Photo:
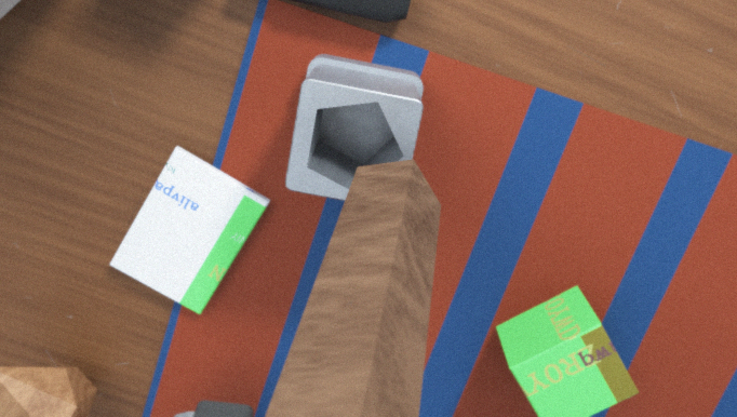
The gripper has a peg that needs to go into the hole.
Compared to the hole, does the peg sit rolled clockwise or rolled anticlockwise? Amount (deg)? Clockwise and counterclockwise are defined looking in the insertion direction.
anticlockwise, 4°
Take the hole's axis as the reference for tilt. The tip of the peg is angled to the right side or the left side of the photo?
It is angled to the right side.
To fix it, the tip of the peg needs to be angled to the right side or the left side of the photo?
It needs to be angled to the left side.
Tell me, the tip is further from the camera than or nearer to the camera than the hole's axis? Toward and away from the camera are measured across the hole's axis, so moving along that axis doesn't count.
further
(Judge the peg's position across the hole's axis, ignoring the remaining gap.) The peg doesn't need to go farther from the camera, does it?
No, it doesn't.
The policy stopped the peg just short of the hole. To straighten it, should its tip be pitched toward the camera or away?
Its tip should be pitched away from the camera.
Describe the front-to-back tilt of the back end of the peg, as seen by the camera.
Leaning away from the camera
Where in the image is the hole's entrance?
[353, 146]
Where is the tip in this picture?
[393, 197]
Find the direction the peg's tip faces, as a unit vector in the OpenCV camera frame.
[0.14, -0.43, 0.89]
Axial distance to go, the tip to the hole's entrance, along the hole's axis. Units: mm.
Unclear when looking along the axis: probably 6 to 26 mm. A side view would help.
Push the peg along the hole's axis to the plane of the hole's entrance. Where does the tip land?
[392, 177]
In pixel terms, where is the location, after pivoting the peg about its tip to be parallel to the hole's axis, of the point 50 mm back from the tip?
[397, 281]
